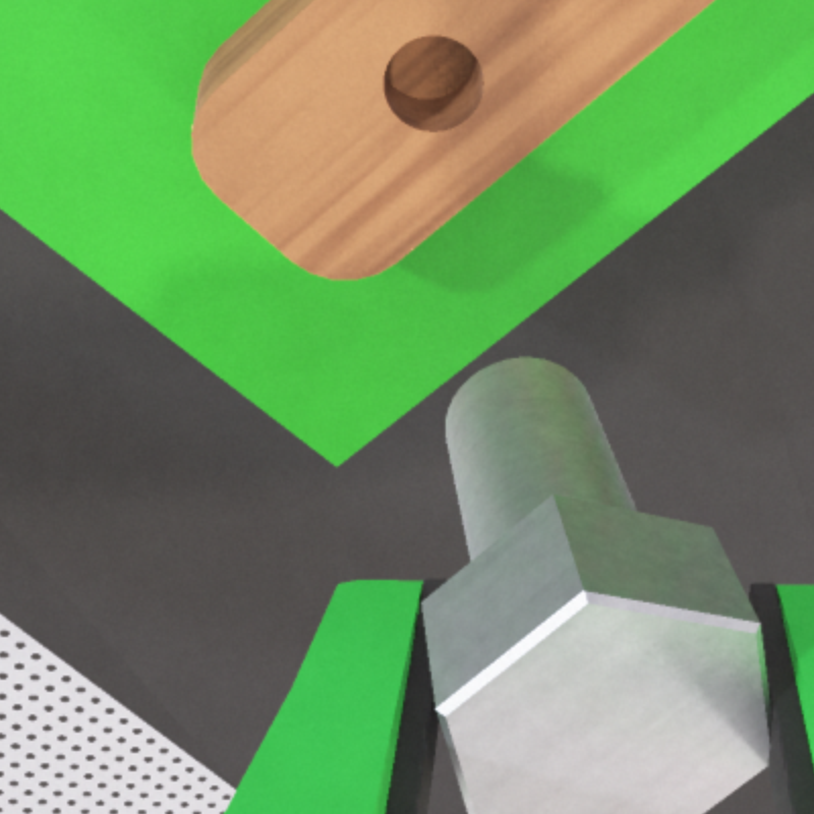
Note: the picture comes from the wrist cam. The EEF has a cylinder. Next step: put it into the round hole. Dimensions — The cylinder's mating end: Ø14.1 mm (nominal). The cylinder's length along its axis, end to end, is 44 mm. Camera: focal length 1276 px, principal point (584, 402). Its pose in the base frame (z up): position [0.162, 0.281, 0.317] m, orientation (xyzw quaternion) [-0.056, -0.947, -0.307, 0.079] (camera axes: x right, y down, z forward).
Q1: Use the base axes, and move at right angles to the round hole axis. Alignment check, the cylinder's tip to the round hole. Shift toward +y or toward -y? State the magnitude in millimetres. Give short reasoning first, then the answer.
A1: Move to the right ≈ -0.4 mm, along [-0.99, -0.10, 0.00]
Move away from the viewer ≈ -1.1 mm, along [-0.10, 0.99, 0.00]
y: -0.4 × -0.1 + -1.1 × 0.99 = -1.0 mm
Answer: -y, 1.0 mm
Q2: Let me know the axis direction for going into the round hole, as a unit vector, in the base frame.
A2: [0.00, 0.00, -1.00]
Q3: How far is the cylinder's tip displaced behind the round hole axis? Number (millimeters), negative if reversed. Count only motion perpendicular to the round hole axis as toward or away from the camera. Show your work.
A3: Tip at (516, 414), round hole at (433, 84)
Gap along the axis ≈ 81.7 mm
Pushed straight in, it lands at (437, 91)
Its miss has a component of 7.3 px away from the viewer
Scale that way ≈ 6.55 px/mm
Offset = 7.3 / 6.55 = 1.1 mm
Answer: 1.1
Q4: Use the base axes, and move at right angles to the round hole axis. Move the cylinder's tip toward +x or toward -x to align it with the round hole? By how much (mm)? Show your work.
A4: Move to the right ≈ -0.4 mm, along [-0.99, -0.10, 0.00]
Move away from the viewer ≈ -1.1 mm, along [-0.10, 0.99, 0.00]
x: -0.4 × -0.99 + -1.1 × -0.1 = 0.5 mm
Answer: +x, 0.5 mm
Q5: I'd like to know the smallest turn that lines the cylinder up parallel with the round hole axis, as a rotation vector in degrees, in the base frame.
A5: [-6, 1, 0]
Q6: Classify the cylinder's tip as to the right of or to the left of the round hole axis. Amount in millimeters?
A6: Right, 0.4 mm
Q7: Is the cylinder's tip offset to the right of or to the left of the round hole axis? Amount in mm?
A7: Right, 0.4 mm
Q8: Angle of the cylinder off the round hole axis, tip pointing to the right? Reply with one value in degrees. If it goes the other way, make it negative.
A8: -2
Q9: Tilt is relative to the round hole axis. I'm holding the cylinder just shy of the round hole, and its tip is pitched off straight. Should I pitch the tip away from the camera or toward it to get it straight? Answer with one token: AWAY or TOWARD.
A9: TOWARD
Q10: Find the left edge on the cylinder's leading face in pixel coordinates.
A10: (465, 427)
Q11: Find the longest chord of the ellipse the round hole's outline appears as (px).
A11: 101 px
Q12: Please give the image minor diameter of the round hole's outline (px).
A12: 96 px
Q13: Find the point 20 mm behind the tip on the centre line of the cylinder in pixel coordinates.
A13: (552, 531)
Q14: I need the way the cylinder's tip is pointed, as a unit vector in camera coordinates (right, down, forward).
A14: [-0.19, -0.48, 0.86]
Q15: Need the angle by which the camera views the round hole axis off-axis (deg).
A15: 22°
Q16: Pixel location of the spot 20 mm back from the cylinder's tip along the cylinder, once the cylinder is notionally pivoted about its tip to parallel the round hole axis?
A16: (551, 553)
